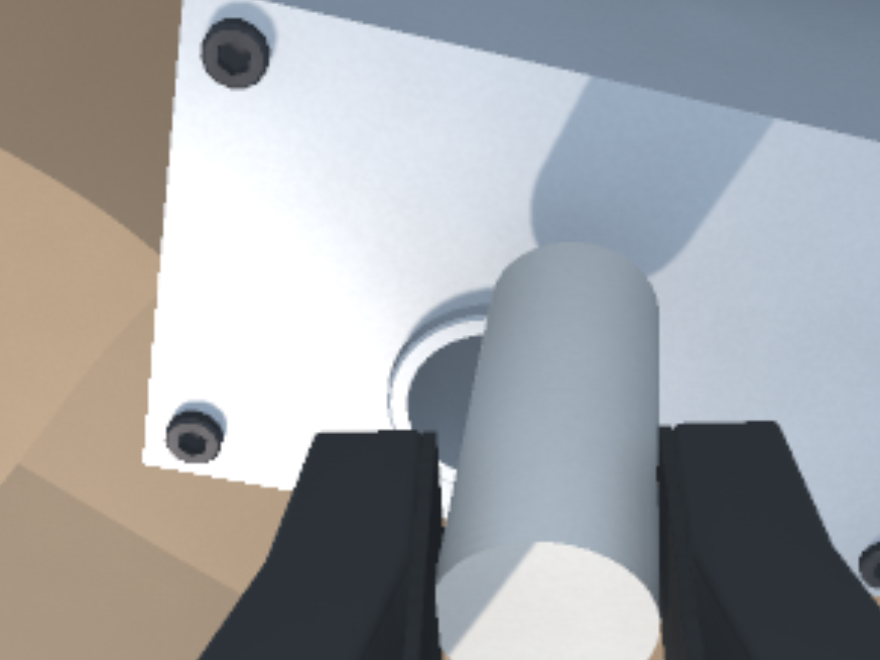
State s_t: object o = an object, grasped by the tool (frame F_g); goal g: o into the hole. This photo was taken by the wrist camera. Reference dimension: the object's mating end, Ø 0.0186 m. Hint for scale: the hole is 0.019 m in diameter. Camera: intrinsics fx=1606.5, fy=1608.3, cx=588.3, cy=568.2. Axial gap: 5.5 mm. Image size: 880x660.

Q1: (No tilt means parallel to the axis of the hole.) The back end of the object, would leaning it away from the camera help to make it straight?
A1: No
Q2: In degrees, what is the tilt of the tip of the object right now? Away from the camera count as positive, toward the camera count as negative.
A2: -7.7°
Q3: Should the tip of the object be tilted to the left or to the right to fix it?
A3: The tip should be tilted to the left.
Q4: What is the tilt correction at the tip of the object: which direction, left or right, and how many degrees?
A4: Left, 3.9°
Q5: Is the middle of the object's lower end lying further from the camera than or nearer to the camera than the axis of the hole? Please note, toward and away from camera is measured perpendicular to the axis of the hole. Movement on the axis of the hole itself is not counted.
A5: Nearer
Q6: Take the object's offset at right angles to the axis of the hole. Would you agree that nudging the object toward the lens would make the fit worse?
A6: Yes
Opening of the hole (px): [491, 408]
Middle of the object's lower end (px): [574, 312]
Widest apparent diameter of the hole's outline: 170 px
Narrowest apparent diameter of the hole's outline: 142 px
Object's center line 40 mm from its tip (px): [546, 597]
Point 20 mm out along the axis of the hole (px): [486, 516]
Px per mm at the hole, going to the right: 8.9
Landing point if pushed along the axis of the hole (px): [573, 286]
